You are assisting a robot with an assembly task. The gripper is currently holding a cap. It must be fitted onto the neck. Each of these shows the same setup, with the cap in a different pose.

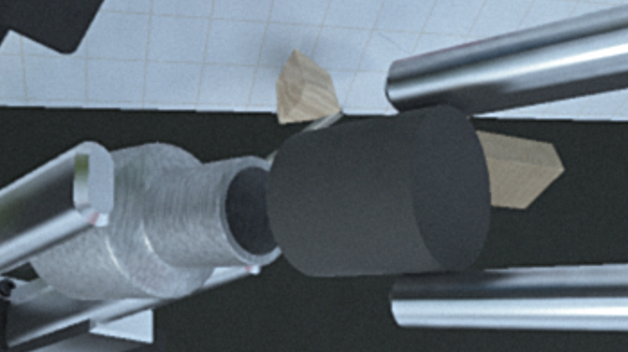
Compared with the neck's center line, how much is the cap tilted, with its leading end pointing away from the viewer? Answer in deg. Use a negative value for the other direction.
0
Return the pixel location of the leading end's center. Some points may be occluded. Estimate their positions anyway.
(314, 204)
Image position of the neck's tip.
(257, 211)

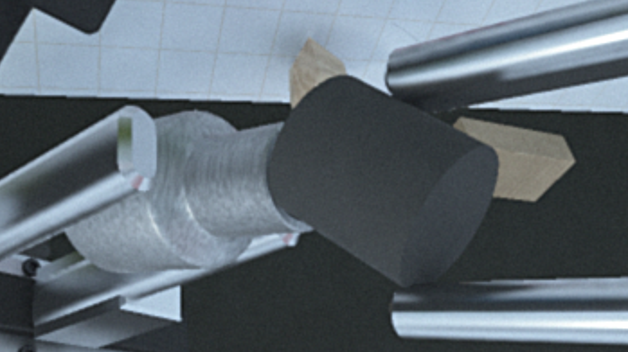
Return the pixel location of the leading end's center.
(320, 145)
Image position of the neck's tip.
(302, 176)

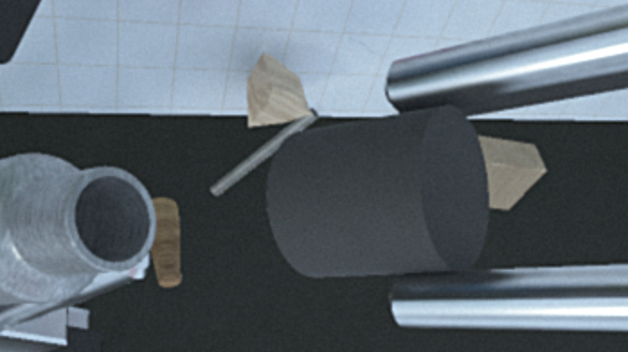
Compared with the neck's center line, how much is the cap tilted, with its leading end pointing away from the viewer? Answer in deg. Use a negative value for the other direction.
-6
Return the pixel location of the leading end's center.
(311, 204)
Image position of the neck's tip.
(113, 219)

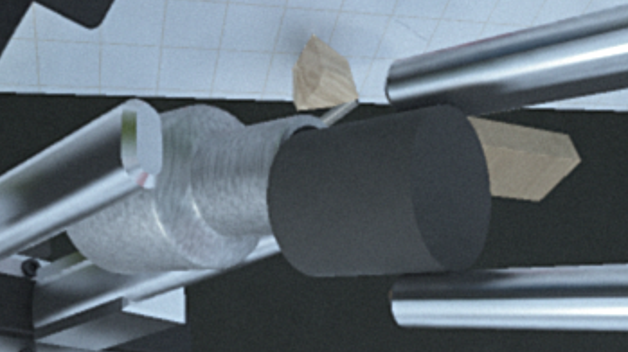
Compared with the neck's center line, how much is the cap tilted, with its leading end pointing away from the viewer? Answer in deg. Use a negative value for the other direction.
0
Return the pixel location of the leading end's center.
(314, 204)
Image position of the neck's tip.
(314, 173)

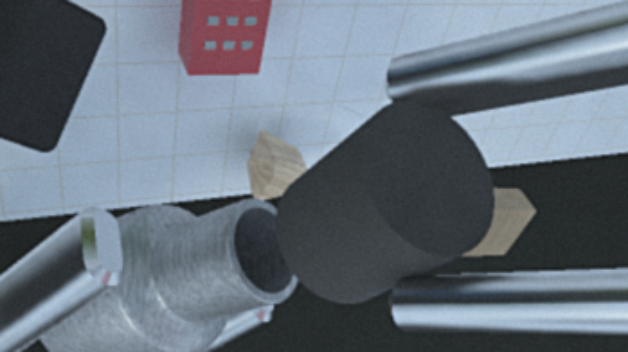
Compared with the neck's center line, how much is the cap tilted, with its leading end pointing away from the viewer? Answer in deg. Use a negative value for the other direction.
19
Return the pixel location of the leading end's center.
(337, 236)
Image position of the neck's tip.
(266, 250)

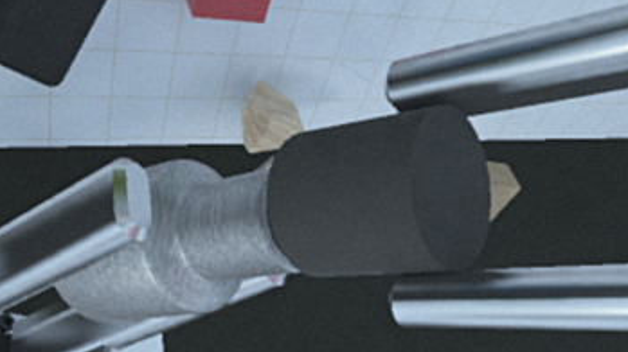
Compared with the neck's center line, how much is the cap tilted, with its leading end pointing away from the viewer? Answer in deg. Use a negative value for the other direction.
5
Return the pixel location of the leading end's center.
(314, 204)
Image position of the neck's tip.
(294, 218)

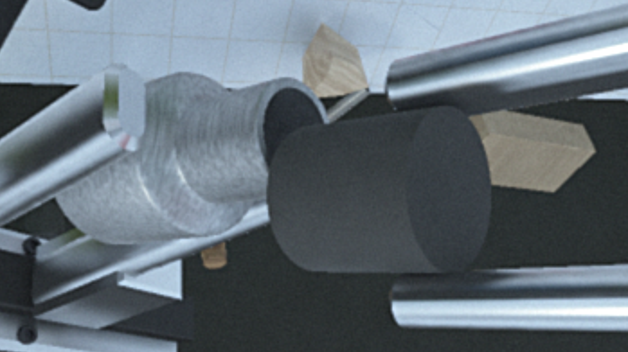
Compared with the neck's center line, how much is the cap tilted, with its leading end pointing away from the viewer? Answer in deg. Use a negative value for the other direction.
1
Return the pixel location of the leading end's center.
(315, 199)
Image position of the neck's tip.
(296, 135)

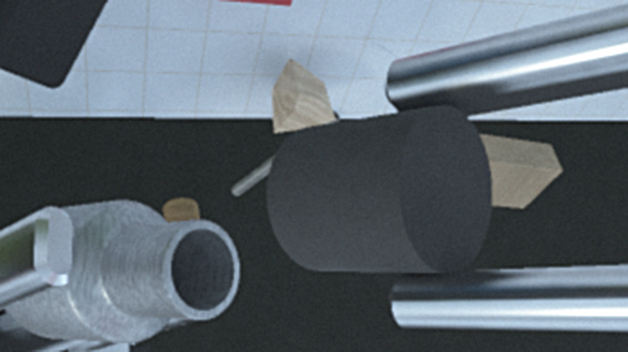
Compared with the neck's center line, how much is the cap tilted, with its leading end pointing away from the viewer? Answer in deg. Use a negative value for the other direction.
3
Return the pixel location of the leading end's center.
(318, 199)
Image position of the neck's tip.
(203, 269)
